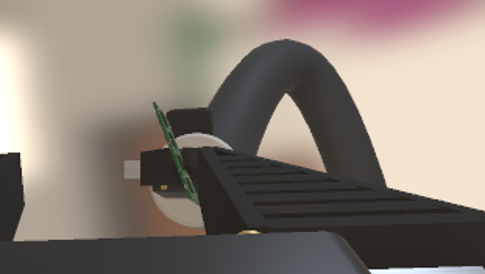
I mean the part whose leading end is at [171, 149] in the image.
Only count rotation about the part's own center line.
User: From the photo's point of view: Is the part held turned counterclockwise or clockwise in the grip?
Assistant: counterclockwise
